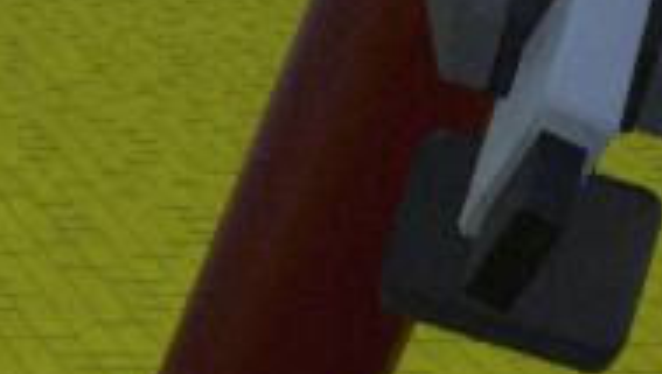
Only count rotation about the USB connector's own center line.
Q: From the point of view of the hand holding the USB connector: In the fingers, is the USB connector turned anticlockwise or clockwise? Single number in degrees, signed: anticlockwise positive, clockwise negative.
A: 13
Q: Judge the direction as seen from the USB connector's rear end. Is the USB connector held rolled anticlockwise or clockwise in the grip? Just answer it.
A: Anticlockwise
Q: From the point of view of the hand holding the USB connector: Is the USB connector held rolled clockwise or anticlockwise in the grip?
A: Anticlockwise
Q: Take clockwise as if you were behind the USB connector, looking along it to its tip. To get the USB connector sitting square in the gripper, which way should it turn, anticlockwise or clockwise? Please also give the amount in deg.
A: Clockwise, 13°
